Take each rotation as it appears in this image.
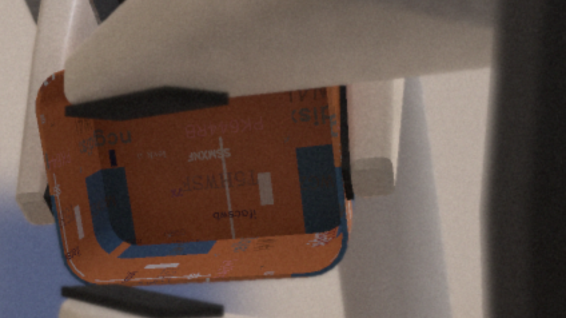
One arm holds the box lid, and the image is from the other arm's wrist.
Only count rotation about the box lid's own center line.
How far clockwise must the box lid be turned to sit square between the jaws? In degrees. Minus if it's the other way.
0.0

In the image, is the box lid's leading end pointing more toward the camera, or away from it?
Toward
